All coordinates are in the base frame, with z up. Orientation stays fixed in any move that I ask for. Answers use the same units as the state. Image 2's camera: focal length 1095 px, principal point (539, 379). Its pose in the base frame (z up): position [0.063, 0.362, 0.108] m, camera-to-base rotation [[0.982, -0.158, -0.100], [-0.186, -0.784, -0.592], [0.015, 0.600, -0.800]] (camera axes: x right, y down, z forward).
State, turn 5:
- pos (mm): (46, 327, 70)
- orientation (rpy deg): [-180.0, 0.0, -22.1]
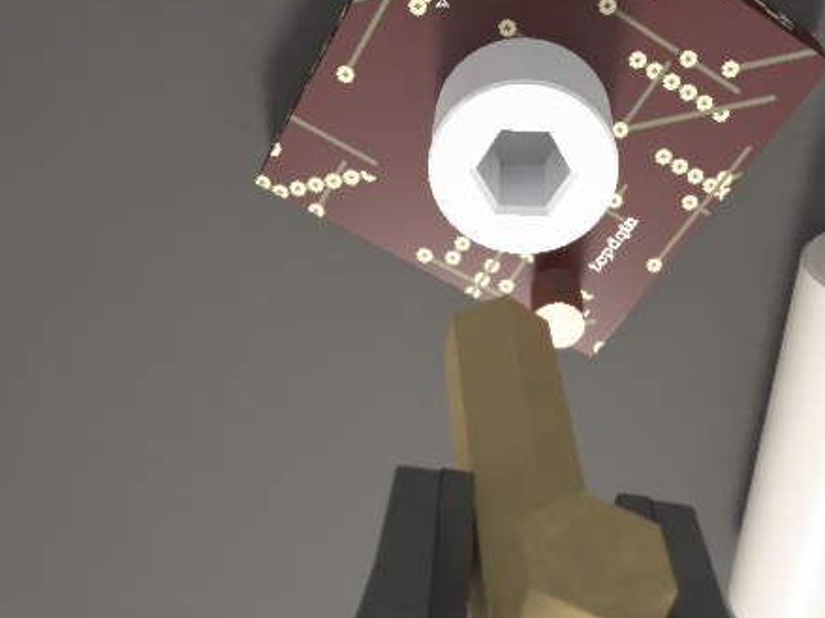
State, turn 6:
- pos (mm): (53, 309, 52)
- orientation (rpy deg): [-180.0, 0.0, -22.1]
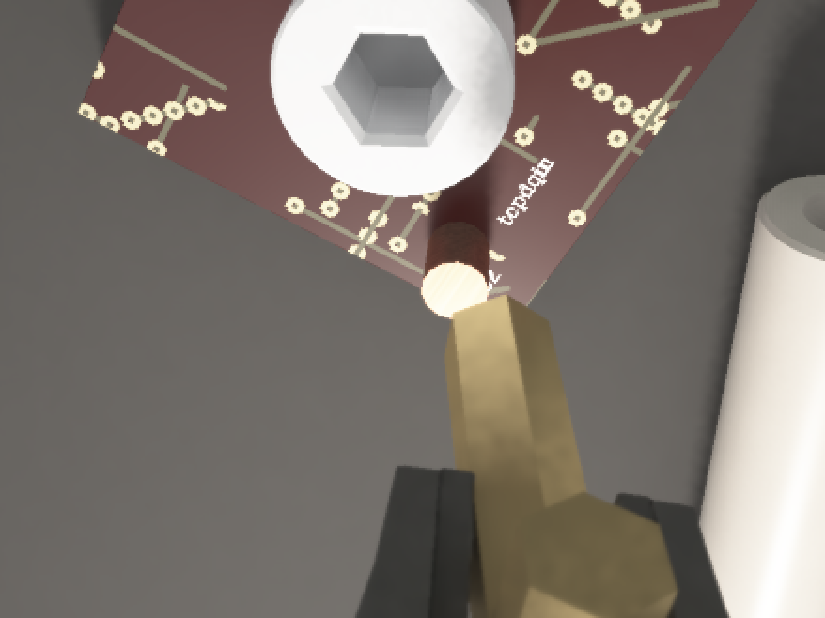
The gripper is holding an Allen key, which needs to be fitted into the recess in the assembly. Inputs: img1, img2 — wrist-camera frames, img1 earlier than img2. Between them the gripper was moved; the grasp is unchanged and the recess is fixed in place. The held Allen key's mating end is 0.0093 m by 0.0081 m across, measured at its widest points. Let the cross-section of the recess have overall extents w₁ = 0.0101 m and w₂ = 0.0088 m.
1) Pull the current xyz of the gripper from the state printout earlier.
(53, 309, 52)
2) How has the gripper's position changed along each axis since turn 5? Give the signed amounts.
(7, -18, -18)
